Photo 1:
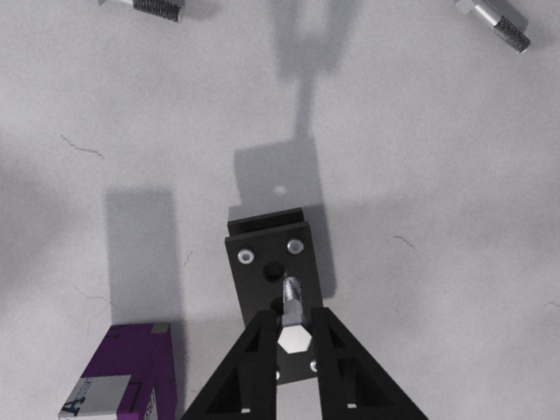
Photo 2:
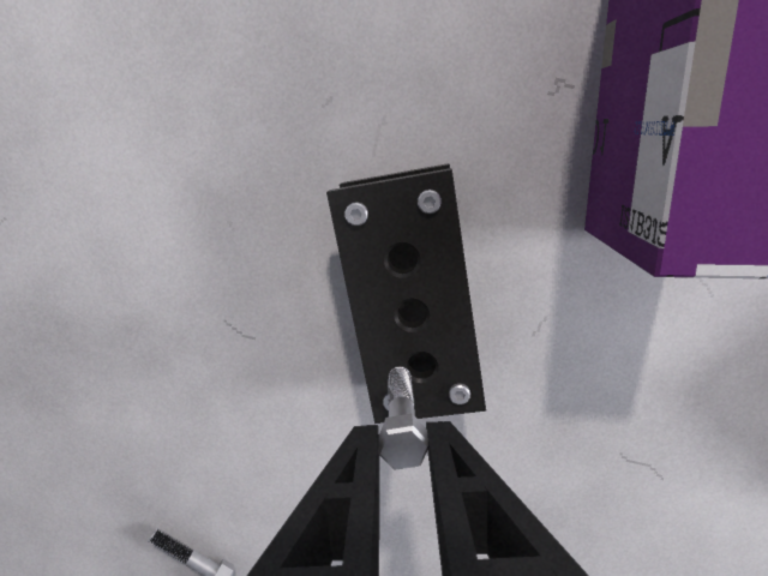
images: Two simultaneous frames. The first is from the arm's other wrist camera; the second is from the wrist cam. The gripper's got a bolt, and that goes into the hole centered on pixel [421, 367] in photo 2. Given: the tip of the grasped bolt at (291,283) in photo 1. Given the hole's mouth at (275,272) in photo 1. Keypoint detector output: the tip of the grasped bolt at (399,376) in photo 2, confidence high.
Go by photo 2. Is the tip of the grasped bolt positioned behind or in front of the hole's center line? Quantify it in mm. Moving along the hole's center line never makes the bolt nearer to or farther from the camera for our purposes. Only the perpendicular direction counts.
0.5 mm in front

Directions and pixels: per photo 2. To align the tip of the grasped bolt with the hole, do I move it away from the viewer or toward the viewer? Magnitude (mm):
0.5 mm away

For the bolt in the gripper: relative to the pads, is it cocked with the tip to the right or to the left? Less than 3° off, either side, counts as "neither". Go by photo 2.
neither

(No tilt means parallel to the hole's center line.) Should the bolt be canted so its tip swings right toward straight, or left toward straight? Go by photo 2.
Right

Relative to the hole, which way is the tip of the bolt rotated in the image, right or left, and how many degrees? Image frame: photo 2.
Left, 5 degrees

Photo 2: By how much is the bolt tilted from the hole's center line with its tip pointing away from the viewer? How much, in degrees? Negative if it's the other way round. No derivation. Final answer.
1

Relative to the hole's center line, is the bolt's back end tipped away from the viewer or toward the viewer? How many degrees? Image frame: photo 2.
1° toward
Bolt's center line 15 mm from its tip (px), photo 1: (293,310)
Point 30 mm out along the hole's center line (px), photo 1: (283,327)
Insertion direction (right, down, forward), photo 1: [-0.08, -0.28, 0.96]
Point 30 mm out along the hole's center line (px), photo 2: (417,443)
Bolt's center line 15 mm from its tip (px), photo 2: (401,412)
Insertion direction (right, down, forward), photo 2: [0.09, -0.29, 0.95]
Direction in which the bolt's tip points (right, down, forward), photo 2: [0.00, -0.29, 0.96]
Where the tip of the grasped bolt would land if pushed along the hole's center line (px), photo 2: (401,363)
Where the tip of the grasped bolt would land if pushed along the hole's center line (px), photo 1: (289,273)

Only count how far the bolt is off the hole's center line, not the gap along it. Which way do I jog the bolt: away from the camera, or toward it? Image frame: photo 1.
toward

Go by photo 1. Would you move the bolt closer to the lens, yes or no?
Yes
